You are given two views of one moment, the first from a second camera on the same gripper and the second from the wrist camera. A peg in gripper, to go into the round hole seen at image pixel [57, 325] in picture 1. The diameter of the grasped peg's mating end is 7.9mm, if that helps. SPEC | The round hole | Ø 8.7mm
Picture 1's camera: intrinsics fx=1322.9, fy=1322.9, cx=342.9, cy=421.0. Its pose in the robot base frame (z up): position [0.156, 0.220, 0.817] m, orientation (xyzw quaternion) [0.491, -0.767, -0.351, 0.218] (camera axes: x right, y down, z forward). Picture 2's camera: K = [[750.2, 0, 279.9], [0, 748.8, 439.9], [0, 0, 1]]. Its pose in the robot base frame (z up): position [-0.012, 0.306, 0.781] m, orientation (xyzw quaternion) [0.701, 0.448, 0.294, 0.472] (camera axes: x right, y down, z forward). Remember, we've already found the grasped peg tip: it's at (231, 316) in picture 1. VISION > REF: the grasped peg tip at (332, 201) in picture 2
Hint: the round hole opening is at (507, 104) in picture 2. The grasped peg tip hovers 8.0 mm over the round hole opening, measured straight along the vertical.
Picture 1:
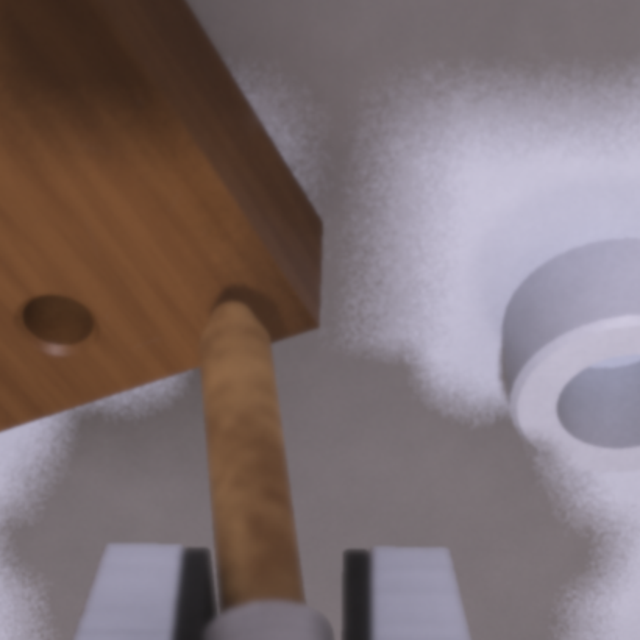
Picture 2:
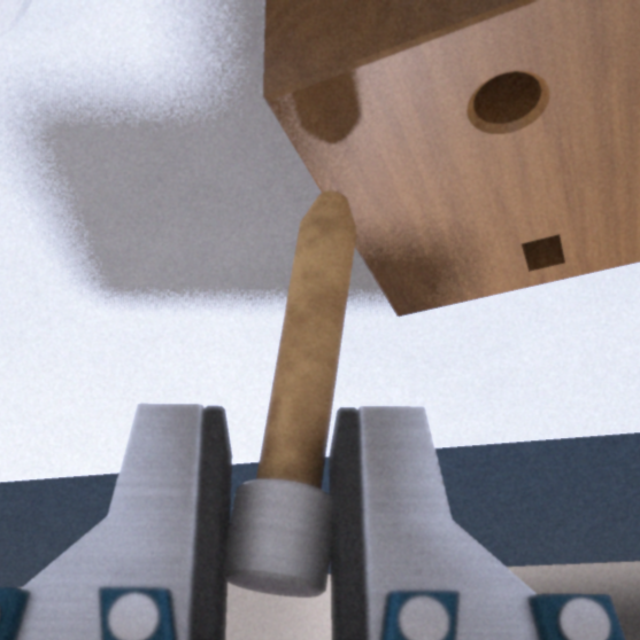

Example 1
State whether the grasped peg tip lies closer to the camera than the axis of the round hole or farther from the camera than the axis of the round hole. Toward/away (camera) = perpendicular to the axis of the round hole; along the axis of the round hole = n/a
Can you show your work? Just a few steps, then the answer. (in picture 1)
Picture 1: tip at (231, 316), round hole at (57, 325)
Picture 2: tip at (332, 201), round hole at (507, 104)
Let g be the gap along the axis, d the offset away from picture 1's camera, and s the offset to the right in picture 1
s ≈ 19.8 mm
In picture 1 it looks -5.4 mm out along the axis: 0.72 g + 0.69 d - 0.06 s = -5.4
In picture 2 it looks 6.3 mm out along the axis: 0.71 g - 0.58 d - 0.39 s = 6.3
Solving: g = 8.0 mm, d = -14.4 mm
Final answer: Closer

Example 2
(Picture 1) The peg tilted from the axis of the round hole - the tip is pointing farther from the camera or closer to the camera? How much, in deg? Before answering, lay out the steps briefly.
Tip at (231, 316)
30 mm back along its center line: (253, 523)
If it were straight, that would be at (211, 531)
The difference has a component of 10.6 px closer to the camera
At about 6.19 px/mm, that's 10.6 / 6.19 = 1.7 mm
Its rear end leans asin(1.7 / 30) = 3° that way, so its tip points farther from the camera
Final answer: Farther, 3°

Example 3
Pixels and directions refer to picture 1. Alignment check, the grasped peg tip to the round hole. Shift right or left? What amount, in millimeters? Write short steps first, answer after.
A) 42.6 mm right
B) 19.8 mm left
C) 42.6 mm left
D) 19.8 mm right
Tip at (231, 316), round hole at (57, 325)
Gap along the axis ≈ 8.0 mm
Pushed straight in, it lands at (236, 268)
Its miss has a component of 167.8 px right
Scale that way ≈ 8.49 px/mm
Offset = 167.8 / 8.49 = 19.8 mm
Final answer: B

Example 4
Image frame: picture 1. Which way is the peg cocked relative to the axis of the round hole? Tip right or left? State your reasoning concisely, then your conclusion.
Tip at (231, 316)
30 mm back along its center line: (253, 523)
If it were straight, that would be at (211, 531)
The difference has a component of 40.0 px right
At about 10.23 px/mm, that's 40.0 / 10.23 = 3.9 mm
Its rear end leans asin(3.9 / 30) = 7° that way, so its tip points left
Final answer: Left
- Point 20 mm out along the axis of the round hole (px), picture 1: (29, 451)
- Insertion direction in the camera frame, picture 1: [0.01, -0.75, 0.66]
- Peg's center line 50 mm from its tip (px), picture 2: (278, 551)
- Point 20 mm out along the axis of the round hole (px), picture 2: (525, 228)
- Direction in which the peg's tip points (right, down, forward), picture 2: [0.15, -0.92, 0.35]
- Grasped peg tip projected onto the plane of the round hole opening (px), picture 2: (331, 156)
